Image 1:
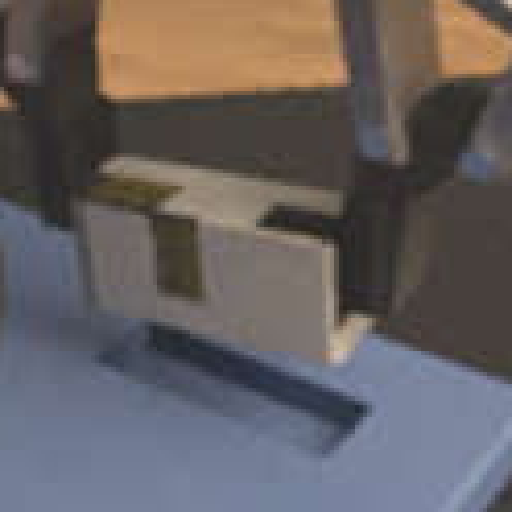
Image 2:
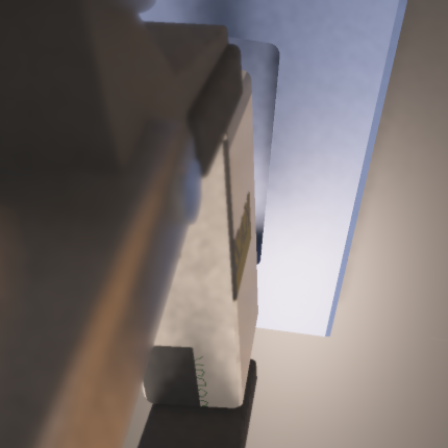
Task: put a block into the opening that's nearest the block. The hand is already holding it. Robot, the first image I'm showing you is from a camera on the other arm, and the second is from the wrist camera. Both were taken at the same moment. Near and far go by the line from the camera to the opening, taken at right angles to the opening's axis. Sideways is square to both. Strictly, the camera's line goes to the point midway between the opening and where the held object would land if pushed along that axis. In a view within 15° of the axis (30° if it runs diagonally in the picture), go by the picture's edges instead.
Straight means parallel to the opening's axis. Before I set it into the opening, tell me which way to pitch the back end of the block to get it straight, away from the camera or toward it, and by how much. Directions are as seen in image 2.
Away from the camera by 4°
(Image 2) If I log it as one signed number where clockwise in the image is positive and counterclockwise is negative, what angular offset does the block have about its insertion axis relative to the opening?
-6°
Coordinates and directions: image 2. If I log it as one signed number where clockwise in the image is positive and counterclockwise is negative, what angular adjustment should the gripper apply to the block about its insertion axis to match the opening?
6°
